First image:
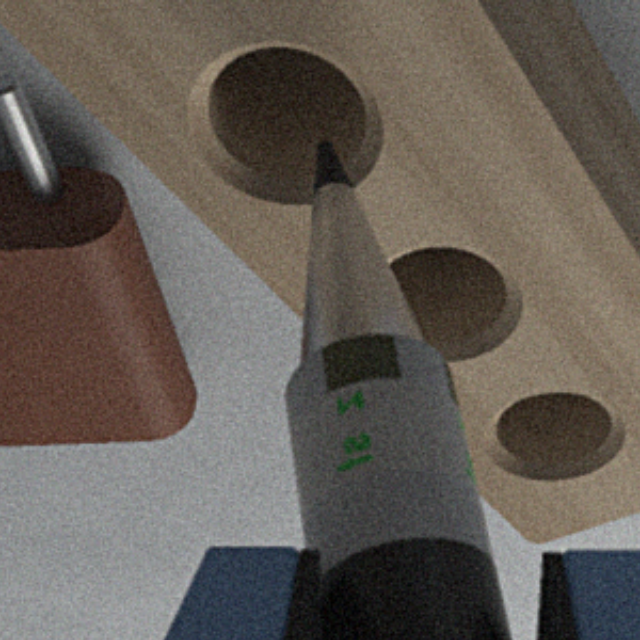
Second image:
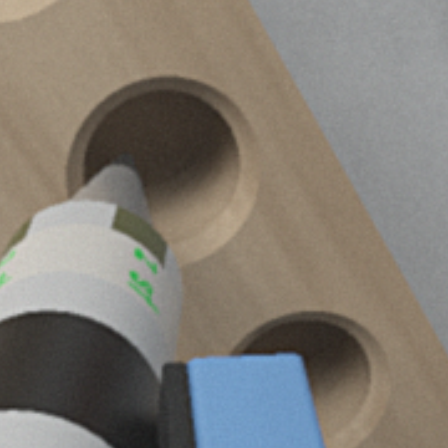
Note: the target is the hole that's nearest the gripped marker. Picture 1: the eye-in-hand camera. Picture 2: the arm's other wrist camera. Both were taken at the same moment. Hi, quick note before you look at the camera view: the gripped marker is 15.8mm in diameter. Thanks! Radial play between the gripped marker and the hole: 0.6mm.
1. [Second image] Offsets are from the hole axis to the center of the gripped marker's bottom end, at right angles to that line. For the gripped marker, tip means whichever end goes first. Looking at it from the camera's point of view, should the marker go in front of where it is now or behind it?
behind
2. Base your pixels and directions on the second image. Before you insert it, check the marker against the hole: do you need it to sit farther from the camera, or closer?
Farther
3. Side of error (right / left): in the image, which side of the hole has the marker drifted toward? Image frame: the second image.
Left
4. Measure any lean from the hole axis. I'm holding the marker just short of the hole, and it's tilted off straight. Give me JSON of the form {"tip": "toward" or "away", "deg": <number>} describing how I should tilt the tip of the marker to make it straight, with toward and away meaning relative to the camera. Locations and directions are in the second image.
{"tip": "toward", "deg": 3}
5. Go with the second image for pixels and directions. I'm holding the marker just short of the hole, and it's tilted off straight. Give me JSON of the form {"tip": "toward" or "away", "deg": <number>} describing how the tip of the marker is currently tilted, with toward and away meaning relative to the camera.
{"tip": "away", "deg": 3}
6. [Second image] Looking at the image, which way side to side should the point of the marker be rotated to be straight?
Left
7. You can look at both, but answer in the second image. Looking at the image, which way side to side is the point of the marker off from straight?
Right
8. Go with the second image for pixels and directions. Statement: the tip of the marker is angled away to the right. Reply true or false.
true
